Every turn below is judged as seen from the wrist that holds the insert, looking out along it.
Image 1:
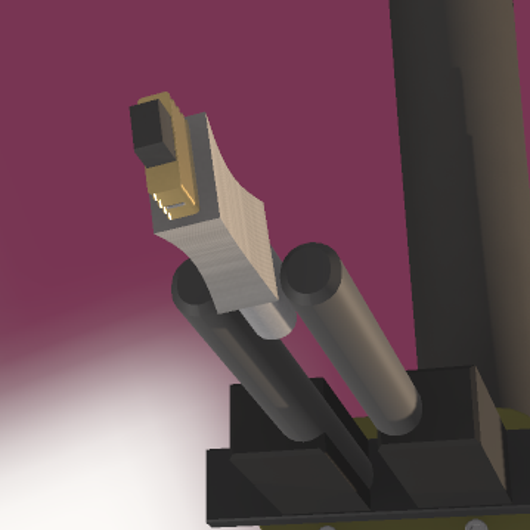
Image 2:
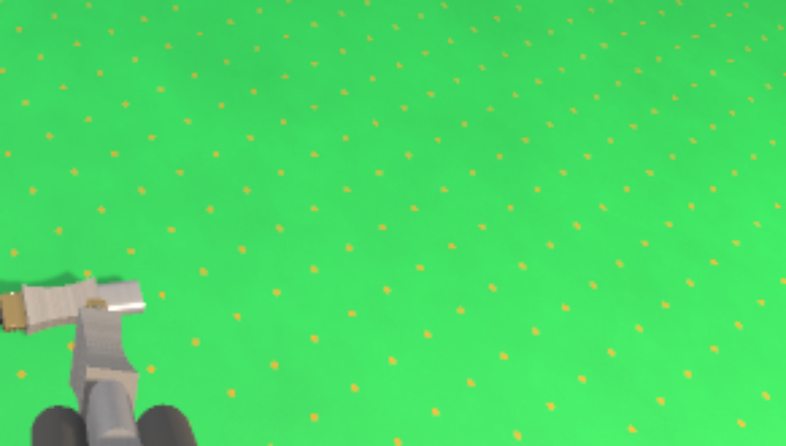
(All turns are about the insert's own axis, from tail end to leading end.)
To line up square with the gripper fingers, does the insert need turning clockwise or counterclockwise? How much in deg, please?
7.3 degrees counterclockwise
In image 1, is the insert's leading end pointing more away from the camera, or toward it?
Toward
